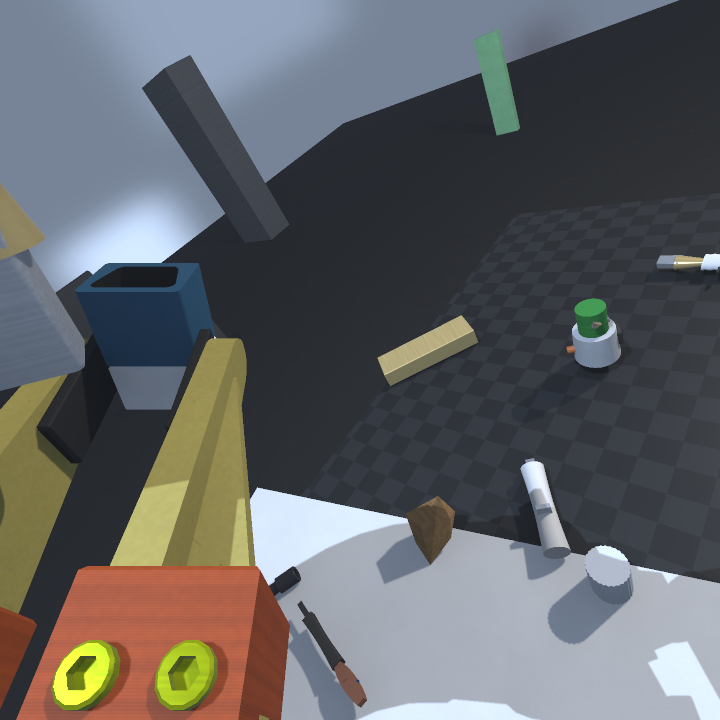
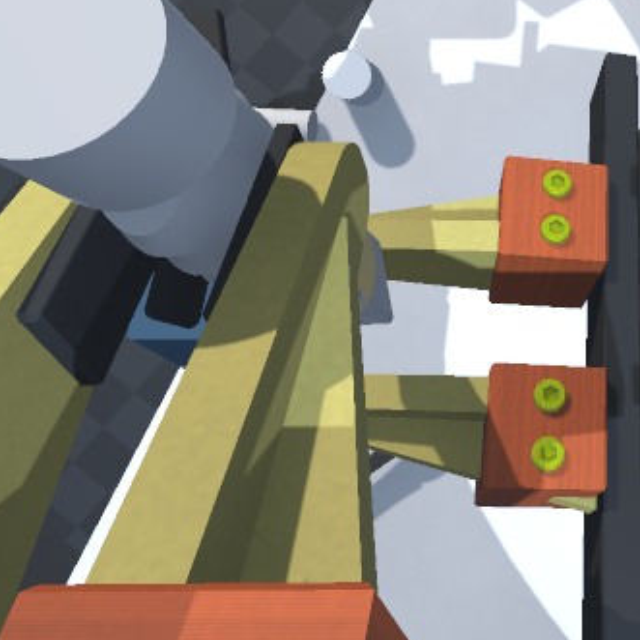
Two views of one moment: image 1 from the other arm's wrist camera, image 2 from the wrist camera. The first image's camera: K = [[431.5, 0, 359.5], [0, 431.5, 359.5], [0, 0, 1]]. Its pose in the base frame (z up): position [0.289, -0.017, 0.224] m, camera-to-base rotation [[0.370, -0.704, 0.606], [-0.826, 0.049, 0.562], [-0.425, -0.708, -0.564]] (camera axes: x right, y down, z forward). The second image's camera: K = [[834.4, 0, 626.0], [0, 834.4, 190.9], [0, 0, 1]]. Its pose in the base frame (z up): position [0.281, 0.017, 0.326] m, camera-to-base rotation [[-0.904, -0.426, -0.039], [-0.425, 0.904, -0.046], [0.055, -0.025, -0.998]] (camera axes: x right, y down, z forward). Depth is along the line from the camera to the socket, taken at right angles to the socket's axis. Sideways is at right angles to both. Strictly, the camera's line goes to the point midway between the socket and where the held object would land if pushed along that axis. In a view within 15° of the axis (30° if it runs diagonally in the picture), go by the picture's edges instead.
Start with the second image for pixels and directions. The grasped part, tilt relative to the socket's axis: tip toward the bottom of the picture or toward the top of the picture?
Up

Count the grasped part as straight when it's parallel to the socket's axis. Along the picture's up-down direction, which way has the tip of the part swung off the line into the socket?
Upward

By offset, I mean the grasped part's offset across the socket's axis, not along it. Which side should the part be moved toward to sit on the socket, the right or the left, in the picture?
left

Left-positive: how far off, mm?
-24.9 mm

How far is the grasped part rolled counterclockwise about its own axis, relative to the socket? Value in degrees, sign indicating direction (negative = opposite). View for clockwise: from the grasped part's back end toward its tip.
15

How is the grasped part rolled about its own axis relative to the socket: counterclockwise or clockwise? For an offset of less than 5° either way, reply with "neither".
Counterclockwise

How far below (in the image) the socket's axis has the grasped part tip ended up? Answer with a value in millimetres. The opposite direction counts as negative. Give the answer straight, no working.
0.7

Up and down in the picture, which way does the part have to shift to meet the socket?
Up
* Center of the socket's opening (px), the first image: (140, 276)
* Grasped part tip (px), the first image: (36, 367)
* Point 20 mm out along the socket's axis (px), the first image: (94, 135)
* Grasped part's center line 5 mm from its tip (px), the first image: (8, 328)
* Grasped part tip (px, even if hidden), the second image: (362, 286)
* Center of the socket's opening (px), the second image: (180, 282)
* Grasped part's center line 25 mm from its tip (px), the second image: (295, 236)
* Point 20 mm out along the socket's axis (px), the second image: (98, 221)
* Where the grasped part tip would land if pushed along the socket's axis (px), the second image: (363, 288)
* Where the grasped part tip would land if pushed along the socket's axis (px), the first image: (39, 372)
